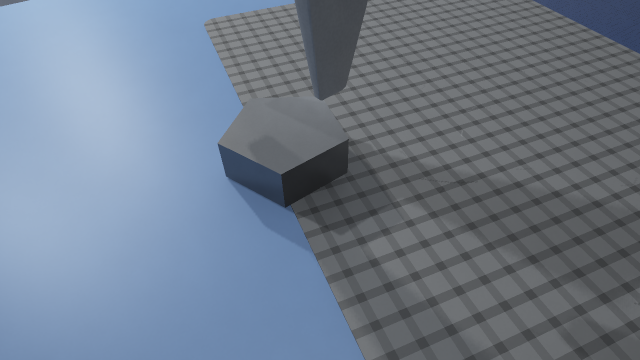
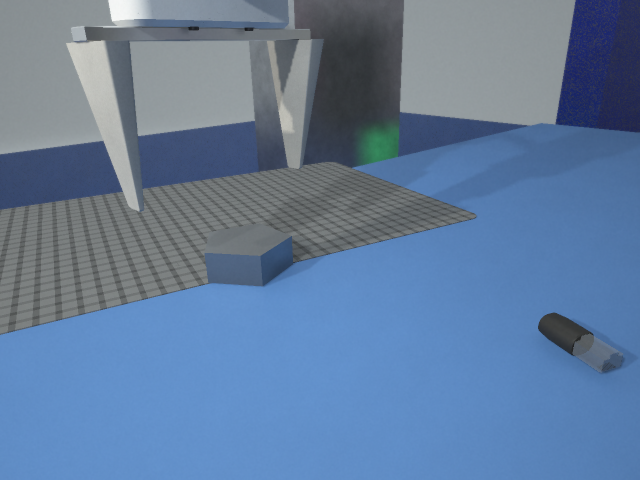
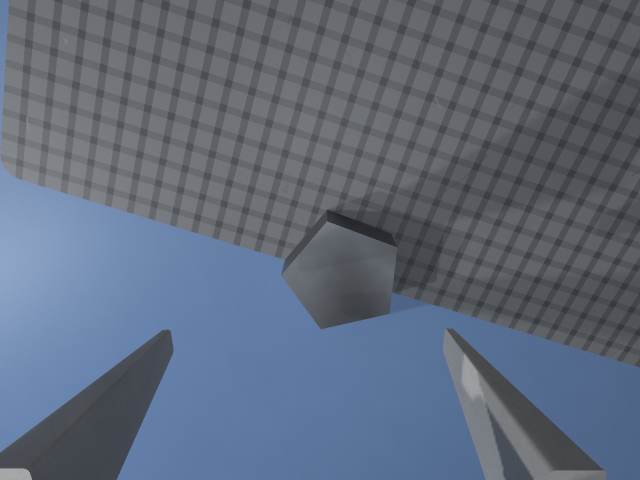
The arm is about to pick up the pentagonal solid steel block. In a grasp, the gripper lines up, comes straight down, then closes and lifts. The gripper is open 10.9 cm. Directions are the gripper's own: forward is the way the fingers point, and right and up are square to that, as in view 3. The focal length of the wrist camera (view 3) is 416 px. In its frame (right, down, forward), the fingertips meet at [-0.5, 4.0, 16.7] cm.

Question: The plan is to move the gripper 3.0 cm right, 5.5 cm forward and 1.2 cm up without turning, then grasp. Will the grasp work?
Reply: Yes.

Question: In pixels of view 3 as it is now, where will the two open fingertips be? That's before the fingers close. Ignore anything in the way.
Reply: [263, 260] and [476, 258]

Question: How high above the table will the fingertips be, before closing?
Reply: 0.6 cm
